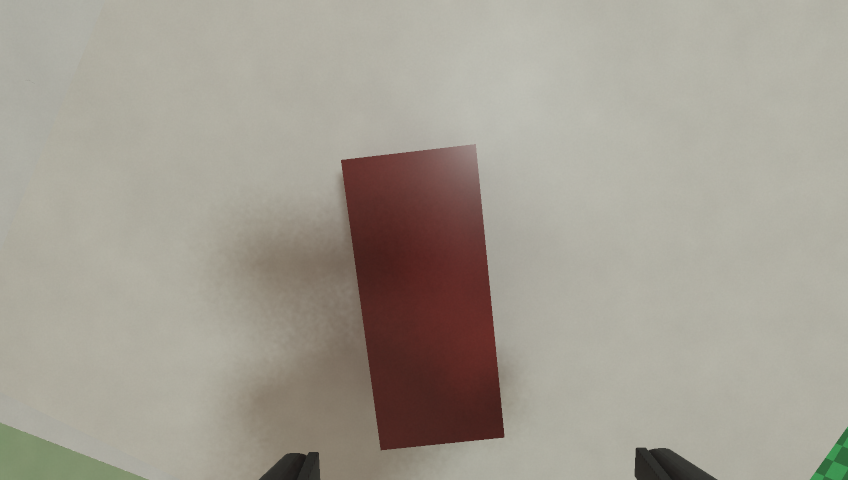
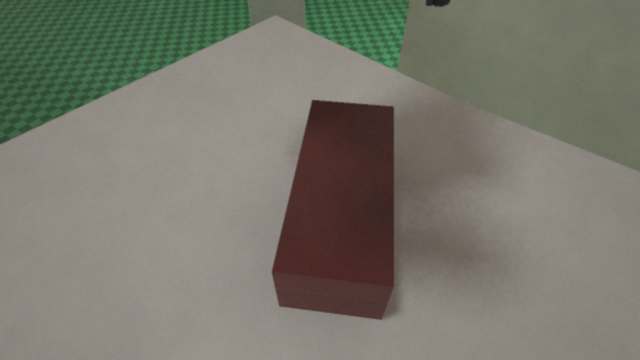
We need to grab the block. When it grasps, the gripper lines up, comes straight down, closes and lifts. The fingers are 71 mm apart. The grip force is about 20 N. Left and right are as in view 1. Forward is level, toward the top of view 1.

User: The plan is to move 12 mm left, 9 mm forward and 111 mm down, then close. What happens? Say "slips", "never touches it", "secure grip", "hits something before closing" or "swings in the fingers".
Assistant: secure grip
